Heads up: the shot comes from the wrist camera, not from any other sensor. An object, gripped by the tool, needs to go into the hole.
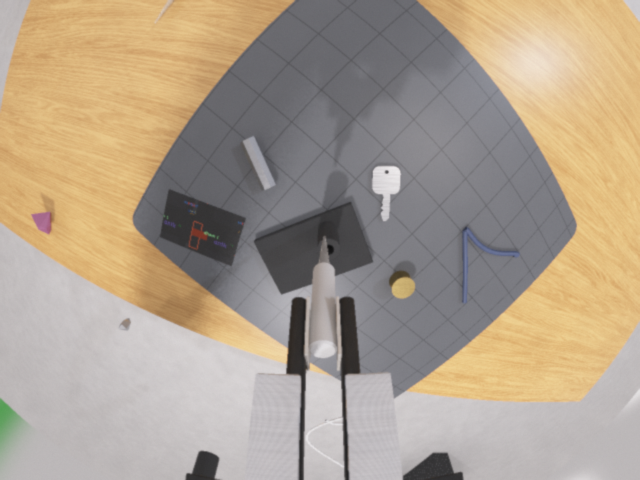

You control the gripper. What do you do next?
Swing the object's tail end 11° toward the viewer, pivoting on its leading end. Shift the object 3.0 mm to the right and 10.9 mm away from the viewer. Then slide it straight in.

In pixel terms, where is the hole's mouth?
(328, 249)

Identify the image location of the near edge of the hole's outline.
(328, 244)

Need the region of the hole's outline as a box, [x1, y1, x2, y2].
[323, 244, 334, 254]

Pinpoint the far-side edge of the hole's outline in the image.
(328, 254)

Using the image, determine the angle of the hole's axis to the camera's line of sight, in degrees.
22

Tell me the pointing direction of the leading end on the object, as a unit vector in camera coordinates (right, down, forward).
[0.00, -0.51, 0.86]

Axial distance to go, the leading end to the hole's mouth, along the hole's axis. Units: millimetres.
1.5 mm

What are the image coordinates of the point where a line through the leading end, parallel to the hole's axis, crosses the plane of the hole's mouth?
(324, 236)
